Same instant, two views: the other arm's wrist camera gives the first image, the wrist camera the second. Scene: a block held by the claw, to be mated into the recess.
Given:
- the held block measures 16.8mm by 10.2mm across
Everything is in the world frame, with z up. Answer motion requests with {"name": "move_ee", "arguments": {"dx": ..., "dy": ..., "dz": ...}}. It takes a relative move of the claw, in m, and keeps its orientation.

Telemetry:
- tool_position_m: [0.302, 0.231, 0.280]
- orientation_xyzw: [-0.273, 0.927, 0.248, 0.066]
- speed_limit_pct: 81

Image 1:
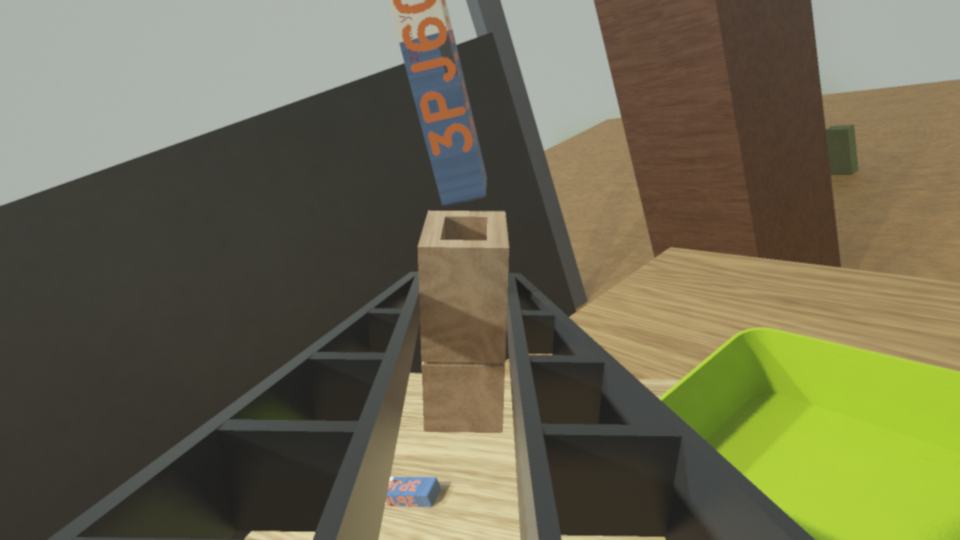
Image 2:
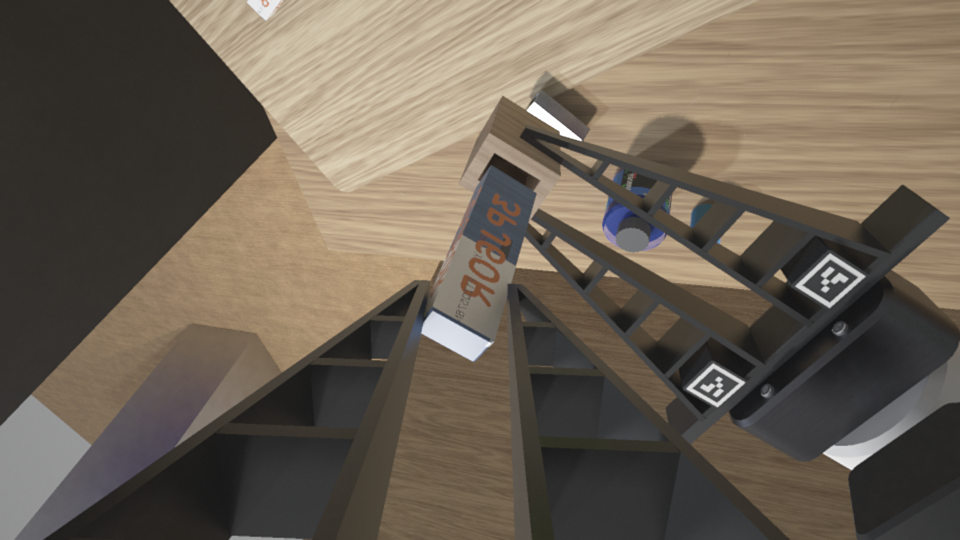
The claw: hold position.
{"name": "move_ee", "arguments": {"dx": 0.000, "dy": 0.000, "dz": 0.000}}
